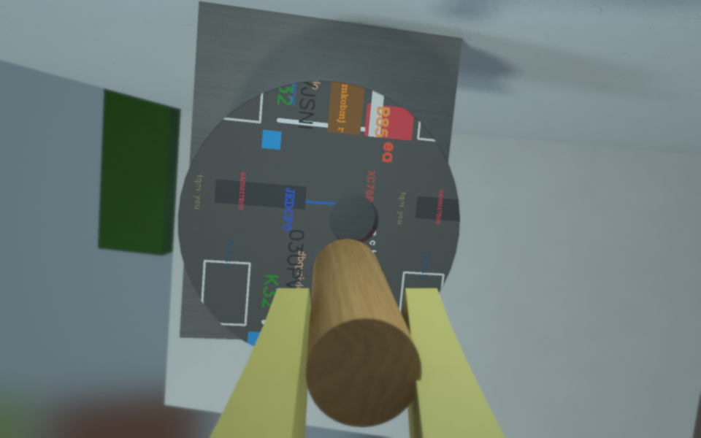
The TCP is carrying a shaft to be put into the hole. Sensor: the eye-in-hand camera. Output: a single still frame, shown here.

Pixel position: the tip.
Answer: (346, 271)
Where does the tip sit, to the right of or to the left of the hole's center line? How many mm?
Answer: 13 mm left
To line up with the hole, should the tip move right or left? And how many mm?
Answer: 13 mm right
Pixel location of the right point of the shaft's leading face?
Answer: (379, 271)
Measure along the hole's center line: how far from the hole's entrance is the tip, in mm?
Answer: Hard to tell from nearly end-on: roughly 57 to 77 mm. A look from the side would help.
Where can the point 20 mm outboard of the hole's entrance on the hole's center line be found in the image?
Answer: (364, 226)
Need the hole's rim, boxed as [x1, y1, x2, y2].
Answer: [329, 194, 378, 244]
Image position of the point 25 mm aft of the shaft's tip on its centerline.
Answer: (352, 306)
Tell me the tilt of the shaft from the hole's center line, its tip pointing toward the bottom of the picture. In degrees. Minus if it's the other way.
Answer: -2
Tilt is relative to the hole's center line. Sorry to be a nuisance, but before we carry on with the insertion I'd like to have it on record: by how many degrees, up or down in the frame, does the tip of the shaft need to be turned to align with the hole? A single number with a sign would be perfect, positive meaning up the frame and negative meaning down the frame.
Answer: -2°
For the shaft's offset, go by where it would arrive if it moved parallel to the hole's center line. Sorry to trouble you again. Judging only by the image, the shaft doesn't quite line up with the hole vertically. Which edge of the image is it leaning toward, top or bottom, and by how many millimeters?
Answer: Bottom, 4 mm
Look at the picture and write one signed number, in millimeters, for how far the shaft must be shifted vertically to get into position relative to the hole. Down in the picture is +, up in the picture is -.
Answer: -4 mm
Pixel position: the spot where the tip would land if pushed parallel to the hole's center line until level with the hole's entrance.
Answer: (318, 230)
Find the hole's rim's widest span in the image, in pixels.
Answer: 50
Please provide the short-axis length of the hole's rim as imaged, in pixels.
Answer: 49
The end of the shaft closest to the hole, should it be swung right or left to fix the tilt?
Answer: It should be swung left.
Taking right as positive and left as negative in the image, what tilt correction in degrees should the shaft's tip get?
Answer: -6°
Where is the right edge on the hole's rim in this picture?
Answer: (378, 219)
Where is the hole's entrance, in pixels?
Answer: (354, 219)
